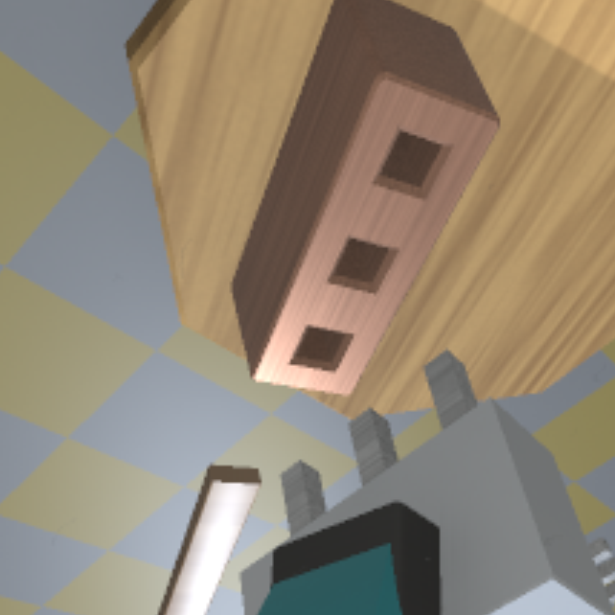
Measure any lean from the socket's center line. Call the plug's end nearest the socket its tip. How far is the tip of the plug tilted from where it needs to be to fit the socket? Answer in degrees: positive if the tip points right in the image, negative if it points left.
+2.2°
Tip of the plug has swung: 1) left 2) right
2
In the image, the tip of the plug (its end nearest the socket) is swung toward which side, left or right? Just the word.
right
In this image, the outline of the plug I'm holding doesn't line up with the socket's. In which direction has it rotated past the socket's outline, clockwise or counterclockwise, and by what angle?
Clockwise, 25.5°.
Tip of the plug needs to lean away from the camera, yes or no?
No
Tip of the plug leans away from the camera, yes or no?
Yes
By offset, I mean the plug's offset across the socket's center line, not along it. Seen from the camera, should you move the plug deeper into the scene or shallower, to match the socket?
Shallower
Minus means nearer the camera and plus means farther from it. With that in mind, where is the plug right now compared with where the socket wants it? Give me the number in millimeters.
+19.4 mm
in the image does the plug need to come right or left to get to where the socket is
right
